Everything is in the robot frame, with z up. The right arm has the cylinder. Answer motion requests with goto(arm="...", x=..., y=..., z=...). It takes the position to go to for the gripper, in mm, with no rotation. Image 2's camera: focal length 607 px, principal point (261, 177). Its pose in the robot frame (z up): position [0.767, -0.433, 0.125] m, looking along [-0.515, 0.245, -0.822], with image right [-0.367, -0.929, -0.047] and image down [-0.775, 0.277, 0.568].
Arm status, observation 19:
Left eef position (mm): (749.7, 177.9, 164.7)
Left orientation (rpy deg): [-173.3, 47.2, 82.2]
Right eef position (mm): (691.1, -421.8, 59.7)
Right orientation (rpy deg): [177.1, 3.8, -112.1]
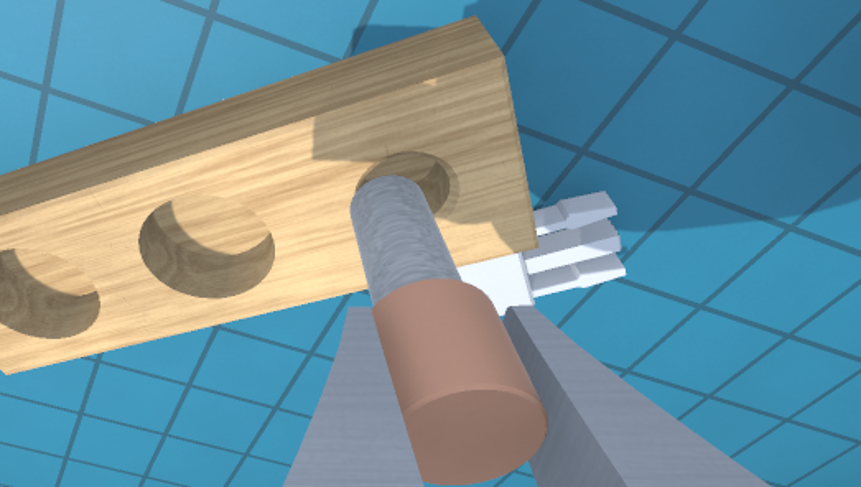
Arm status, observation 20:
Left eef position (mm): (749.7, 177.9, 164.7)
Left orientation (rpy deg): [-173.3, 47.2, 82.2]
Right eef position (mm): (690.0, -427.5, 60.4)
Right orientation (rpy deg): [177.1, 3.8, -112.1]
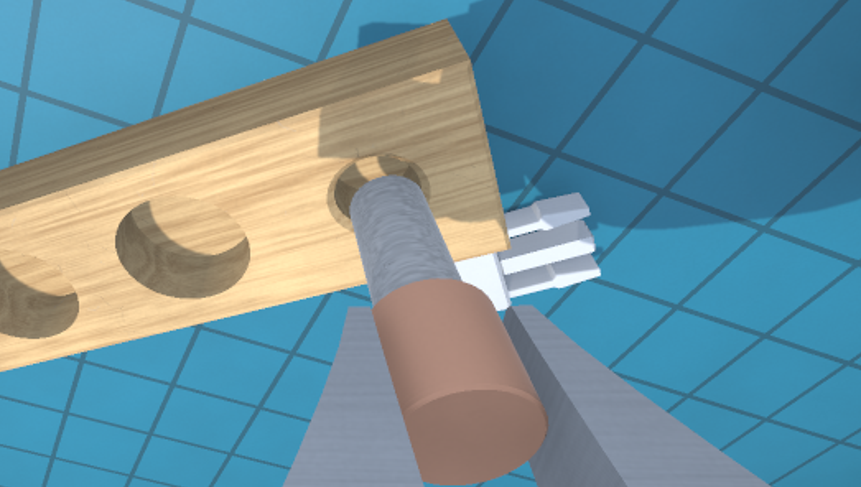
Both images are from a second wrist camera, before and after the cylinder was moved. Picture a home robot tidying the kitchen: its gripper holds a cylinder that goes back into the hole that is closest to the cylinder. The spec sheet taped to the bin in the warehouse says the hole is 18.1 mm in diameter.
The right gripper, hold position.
goto(arm="right", x=690.0, y=-427.5, z=60.4)

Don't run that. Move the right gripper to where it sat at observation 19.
goto(arm="right", x=691.1, y=-421.8, z=59.7)
